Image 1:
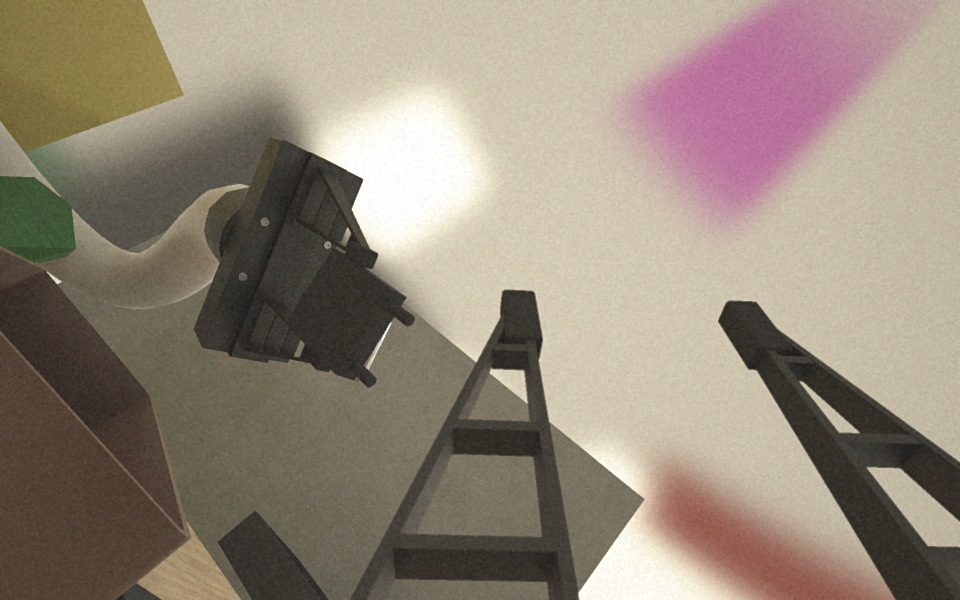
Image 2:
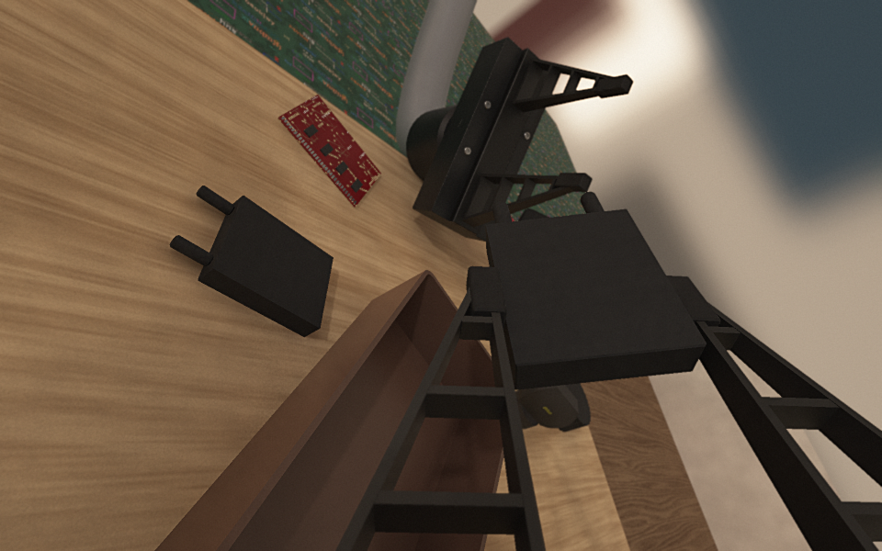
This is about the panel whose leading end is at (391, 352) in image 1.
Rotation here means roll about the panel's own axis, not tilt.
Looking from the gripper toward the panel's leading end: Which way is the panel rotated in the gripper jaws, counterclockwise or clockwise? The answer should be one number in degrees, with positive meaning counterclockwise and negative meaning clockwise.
+9
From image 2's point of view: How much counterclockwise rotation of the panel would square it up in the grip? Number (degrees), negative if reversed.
-9
